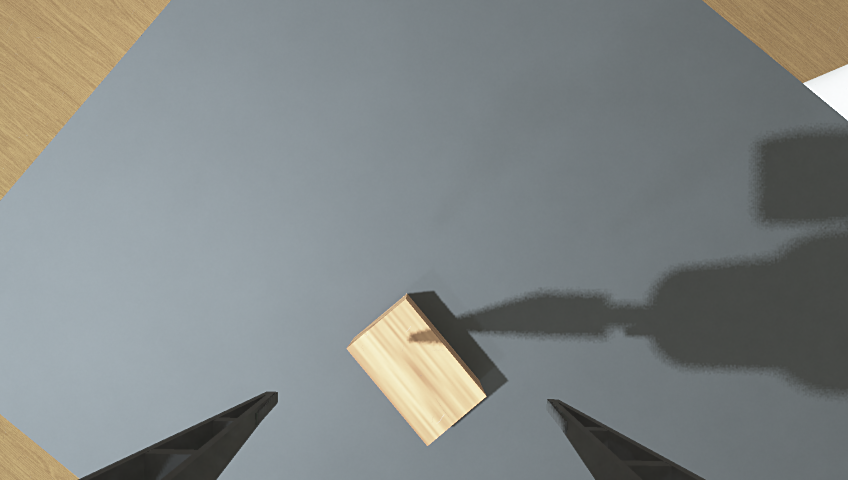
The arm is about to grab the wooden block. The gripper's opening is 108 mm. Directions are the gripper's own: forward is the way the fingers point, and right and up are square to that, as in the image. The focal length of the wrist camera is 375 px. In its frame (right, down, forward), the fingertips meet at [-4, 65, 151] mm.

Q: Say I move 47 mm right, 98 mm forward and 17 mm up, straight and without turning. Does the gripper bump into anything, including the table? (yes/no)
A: yes

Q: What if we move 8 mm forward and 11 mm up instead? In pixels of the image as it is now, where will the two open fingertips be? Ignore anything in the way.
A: [285, 364] and [539, 371]

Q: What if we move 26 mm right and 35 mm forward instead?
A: [357, 370] and [574, 376]

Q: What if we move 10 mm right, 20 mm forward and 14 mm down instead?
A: [315, 410] and [552, 416]

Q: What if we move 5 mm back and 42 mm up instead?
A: [277, 294] and [554, 303]

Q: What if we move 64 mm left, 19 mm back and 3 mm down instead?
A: [69, 424] and [382, 432]

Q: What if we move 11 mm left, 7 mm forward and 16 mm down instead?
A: [257, 429] and [514, 435]

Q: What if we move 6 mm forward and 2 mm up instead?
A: [282, 386] and [540, 393]
